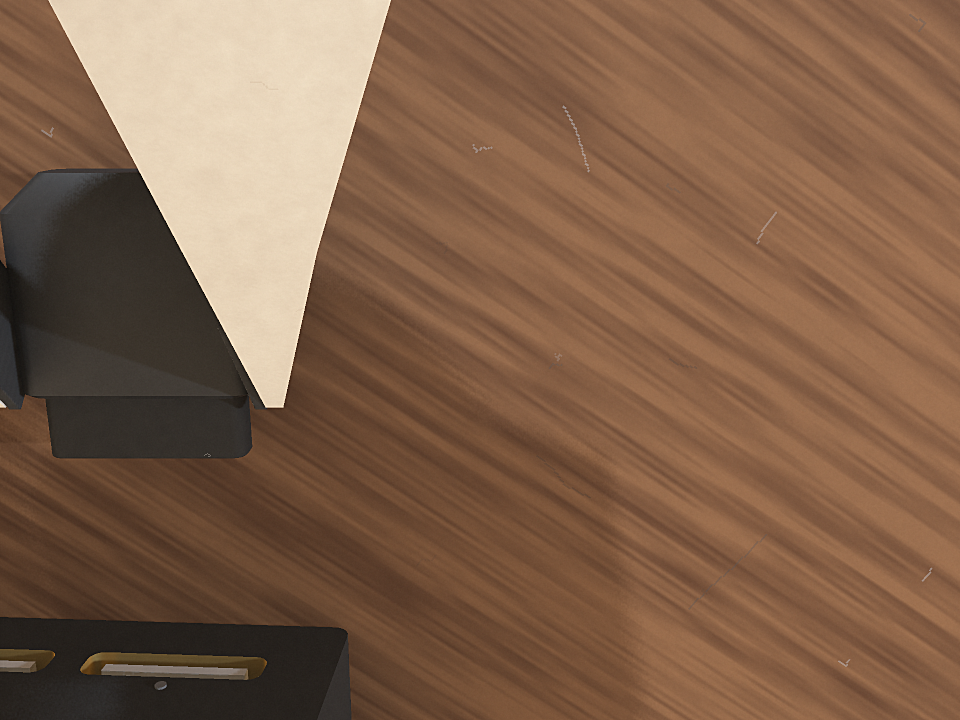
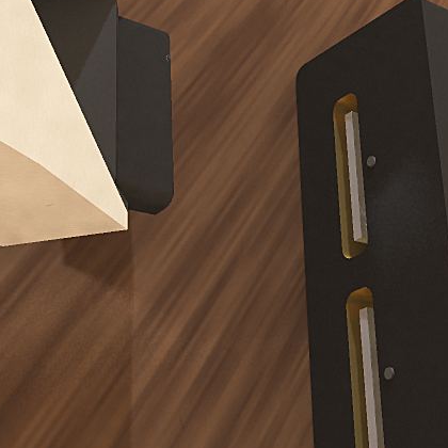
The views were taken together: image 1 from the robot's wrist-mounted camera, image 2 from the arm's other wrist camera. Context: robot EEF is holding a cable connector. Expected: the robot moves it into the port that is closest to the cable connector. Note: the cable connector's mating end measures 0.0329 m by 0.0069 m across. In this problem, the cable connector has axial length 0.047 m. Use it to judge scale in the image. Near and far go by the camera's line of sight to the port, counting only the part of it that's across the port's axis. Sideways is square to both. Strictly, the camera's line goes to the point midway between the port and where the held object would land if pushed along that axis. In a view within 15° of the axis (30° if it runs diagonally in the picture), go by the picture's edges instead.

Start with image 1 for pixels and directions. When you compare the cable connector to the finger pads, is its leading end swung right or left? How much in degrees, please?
0°
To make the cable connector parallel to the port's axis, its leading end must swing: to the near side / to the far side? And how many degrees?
0°
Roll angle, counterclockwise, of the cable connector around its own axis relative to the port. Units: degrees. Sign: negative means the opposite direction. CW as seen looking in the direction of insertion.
3
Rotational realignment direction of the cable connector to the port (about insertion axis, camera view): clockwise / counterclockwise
clockwise
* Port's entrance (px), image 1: (174, 665)
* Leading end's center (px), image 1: (153, 451)
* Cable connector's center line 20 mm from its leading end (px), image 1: (142, 337)
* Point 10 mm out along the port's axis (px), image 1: (169, 616)
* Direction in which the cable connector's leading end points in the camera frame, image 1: [0.00, 0.96, 0.27]
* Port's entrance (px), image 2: (349, 173)
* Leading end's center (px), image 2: (161, 120)
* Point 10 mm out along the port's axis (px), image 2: (308, 162)
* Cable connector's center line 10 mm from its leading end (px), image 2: (105, 105)
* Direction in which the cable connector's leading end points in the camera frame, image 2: [0.70, 0.26, 0.67]
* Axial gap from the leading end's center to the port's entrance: 41.3 mm
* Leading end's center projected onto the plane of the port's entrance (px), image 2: (349, 172)
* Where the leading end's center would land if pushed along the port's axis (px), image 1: (174, 665)
